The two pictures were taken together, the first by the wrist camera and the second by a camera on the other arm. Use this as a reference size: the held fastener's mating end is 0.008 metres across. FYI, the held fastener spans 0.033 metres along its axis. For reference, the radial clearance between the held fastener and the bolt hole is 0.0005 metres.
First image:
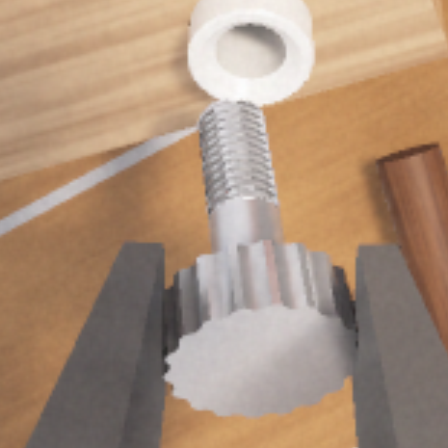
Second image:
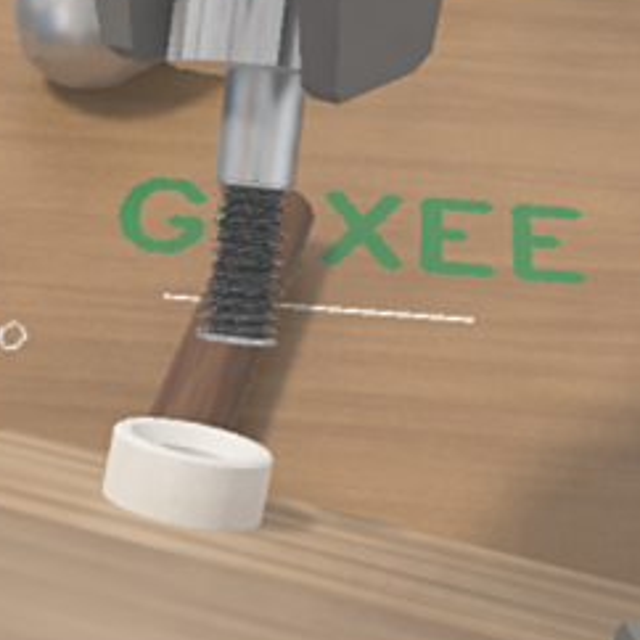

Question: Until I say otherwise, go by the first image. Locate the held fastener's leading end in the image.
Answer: [230, 120]
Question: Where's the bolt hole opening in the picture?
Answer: [250, 61]
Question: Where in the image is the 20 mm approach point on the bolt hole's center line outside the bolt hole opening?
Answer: [248, 179]
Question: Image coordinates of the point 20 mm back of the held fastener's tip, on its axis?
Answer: [249, 257]
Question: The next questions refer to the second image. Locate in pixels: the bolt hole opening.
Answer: [194, 439]
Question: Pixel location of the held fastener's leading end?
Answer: [235, 341]
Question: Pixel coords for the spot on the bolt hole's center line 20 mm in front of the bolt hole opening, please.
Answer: [236, 236]
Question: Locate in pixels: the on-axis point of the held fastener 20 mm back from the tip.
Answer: [260, 130]
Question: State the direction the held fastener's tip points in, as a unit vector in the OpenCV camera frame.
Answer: [-0.12, 0.99, 0.05]
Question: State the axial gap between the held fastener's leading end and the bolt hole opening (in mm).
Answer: 10
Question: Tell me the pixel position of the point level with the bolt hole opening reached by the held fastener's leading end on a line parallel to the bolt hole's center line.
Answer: [214, 446]
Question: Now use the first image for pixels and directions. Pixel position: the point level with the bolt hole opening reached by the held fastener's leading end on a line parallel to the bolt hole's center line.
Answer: [233, 62]
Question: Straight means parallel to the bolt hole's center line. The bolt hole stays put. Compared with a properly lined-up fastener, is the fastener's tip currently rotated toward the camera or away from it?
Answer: The tip is rotated 2° toward the camera.
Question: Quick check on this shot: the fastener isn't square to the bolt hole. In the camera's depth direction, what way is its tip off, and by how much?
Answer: Toward the camera, 2°
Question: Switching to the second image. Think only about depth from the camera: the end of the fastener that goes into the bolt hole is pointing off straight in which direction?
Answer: Toward the camera
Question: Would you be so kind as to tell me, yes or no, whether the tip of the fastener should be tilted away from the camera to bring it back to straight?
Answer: Yes
